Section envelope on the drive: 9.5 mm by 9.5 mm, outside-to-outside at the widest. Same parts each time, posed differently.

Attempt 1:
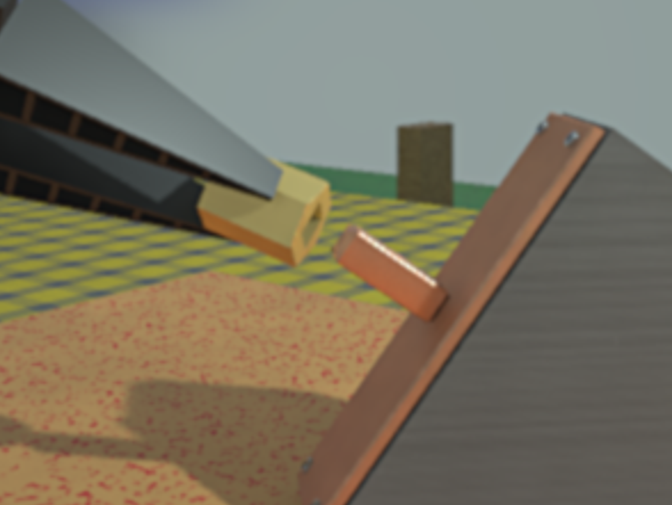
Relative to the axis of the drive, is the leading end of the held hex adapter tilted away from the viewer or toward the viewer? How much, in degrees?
Toward, 25°
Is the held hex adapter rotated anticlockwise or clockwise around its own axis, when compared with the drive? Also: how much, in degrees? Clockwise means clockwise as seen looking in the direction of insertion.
Anticlockwise, 28°
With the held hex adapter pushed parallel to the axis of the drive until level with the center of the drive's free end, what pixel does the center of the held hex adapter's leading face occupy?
(335, 241)
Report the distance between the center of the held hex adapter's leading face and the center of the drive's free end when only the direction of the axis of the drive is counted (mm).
7 mm

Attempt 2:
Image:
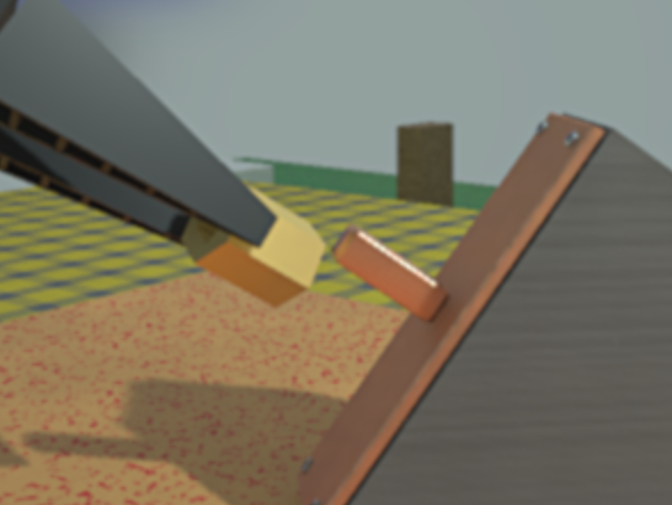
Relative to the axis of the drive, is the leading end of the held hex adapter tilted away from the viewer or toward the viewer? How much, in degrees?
Away, 24°
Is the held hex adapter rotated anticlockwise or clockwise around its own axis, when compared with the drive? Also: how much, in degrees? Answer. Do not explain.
Clockwise, 4°
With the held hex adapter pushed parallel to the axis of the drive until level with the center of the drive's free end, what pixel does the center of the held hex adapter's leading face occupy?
(312, 277)
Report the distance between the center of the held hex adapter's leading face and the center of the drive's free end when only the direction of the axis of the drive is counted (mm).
6 mm

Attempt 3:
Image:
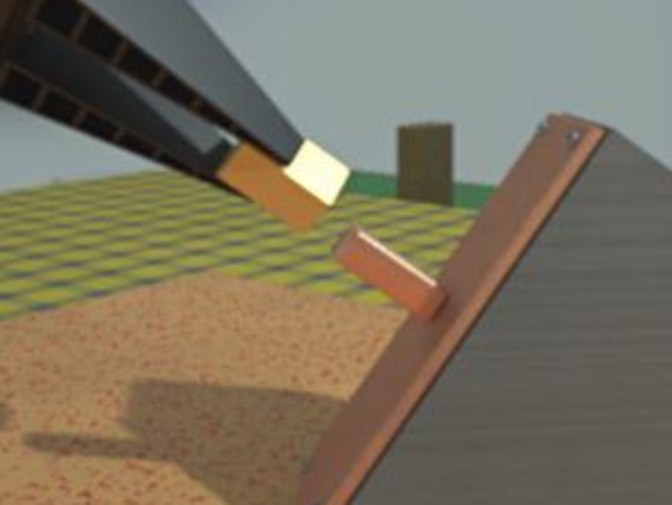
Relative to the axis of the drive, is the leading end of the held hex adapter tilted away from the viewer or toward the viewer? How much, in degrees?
0°
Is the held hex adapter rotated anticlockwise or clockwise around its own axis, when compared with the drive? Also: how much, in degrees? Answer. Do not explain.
Anticlockwise, 9°
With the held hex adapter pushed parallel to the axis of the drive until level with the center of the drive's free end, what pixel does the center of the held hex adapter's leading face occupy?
(343, 216)
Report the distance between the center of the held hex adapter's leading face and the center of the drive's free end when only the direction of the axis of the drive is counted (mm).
7 mm
